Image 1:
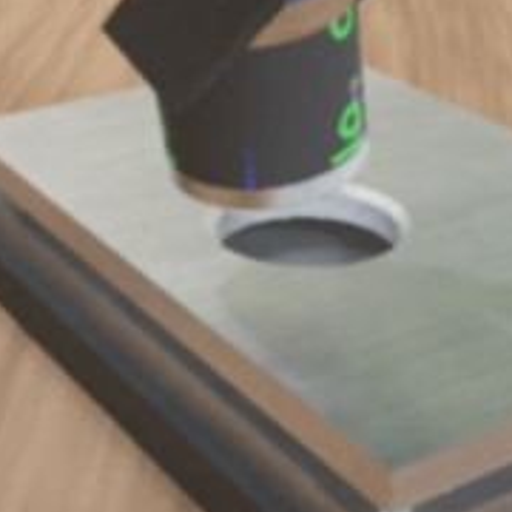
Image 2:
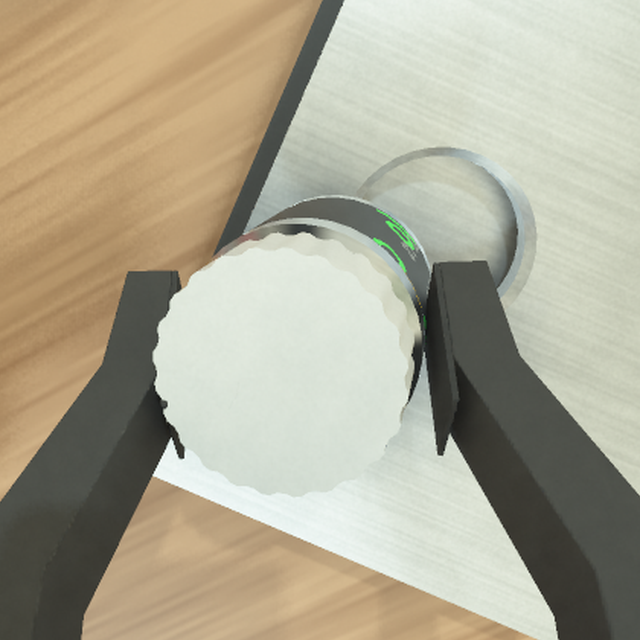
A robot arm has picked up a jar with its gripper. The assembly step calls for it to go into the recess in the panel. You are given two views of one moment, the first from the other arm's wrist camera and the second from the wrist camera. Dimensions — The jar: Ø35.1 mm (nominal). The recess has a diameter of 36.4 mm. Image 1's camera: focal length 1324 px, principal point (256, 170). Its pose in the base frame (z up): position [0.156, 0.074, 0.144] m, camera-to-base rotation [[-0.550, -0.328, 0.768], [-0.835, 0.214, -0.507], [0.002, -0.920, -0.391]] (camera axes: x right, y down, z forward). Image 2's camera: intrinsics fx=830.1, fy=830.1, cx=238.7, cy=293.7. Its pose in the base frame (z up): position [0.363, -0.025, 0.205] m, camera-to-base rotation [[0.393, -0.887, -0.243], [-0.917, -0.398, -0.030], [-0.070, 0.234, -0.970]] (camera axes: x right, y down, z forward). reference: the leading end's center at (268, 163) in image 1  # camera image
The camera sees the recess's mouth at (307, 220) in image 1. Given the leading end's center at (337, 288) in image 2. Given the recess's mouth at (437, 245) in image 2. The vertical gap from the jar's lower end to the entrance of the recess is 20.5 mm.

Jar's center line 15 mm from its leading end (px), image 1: (259, 88)
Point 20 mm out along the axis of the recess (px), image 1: (309, 124)
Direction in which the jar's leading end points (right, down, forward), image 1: [0.11, 0.84, 0.53]
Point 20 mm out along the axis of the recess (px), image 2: (454, 265)
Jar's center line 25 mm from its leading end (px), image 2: (313, 322)
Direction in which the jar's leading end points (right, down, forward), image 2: [0.26, -0.22, 0.94]
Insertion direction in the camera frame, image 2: [0.07, -0.23, 0.97]
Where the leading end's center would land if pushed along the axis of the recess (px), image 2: (332, 266)
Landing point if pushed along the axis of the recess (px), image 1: (267, 267)

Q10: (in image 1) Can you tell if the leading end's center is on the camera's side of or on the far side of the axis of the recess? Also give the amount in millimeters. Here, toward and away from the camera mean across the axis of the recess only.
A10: 20.5 mm to the camera's side

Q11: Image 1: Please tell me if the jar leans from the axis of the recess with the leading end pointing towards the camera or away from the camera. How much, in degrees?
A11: 9 degrees away

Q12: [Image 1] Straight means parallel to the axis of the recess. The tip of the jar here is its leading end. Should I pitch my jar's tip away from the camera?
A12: No.

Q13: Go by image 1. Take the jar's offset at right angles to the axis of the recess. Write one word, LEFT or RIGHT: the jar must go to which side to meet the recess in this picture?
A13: RIGHT

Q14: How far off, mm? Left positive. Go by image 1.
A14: 7.3 mm

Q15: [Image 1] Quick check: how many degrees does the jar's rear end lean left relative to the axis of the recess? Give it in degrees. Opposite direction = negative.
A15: 6

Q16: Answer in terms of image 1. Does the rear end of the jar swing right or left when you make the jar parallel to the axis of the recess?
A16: Right

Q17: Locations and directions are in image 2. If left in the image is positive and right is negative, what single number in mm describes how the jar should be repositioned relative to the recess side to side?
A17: -21.3 mm

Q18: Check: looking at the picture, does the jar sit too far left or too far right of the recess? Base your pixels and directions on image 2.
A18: Too far left
